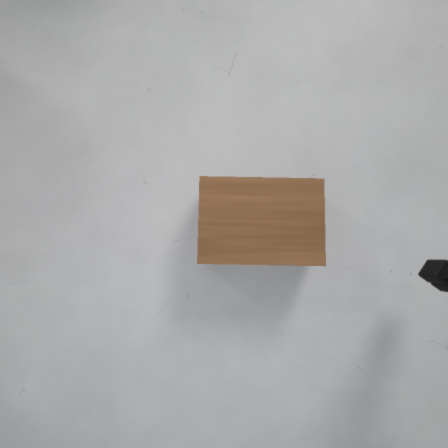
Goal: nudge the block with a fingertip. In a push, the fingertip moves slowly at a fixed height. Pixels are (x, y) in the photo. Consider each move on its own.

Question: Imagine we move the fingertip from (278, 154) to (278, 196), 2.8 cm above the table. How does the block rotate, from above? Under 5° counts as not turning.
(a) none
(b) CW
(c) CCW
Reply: b

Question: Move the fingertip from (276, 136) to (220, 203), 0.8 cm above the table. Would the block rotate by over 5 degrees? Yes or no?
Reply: Yes

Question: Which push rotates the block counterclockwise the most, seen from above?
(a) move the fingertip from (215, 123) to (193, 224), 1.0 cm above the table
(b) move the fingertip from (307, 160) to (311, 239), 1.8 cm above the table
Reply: (a)

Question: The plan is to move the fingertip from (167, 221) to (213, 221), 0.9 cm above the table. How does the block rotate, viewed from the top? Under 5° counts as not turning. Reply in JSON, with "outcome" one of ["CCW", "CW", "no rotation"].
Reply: {"outcome": "no rotation"}

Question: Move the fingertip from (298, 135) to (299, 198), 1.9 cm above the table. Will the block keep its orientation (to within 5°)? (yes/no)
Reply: no

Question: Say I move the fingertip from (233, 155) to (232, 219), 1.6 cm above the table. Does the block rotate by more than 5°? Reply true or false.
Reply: true
